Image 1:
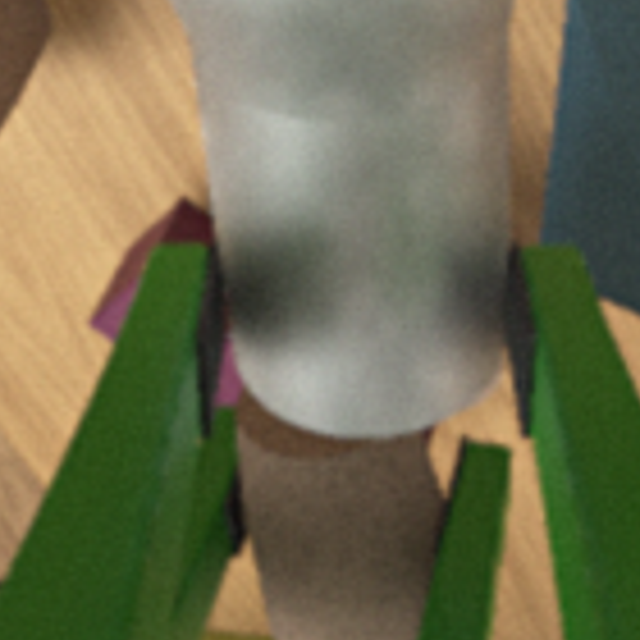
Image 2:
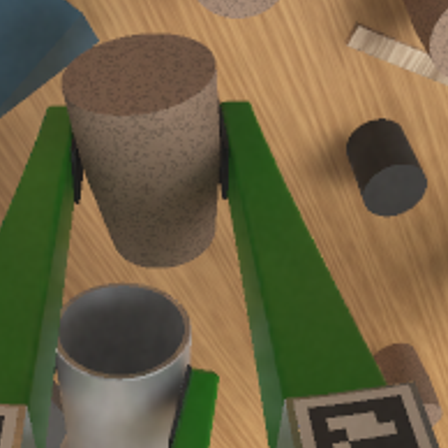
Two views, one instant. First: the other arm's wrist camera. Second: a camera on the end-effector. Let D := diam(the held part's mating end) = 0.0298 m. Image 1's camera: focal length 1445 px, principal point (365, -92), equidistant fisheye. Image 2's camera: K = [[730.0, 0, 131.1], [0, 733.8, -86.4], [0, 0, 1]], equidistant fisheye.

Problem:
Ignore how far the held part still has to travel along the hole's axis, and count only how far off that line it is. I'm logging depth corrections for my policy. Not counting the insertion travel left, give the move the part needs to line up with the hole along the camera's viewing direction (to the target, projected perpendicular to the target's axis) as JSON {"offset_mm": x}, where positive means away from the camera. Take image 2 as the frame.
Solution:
{"offset_mm": -9}

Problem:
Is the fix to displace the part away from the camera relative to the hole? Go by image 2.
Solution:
No

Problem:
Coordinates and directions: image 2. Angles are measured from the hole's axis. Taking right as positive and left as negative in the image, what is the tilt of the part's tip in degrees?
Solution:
6°

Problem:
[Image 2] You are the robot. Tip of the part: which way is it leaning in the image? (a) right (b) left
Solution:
a

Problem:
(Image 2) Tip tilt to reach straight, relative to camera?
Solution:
3° toward the camera.

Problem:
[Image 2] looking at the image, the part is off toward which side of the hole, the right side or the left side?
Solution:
the right side

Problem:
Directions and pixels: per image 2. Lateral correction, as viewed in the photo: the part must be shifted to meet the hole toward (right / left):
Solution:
Left
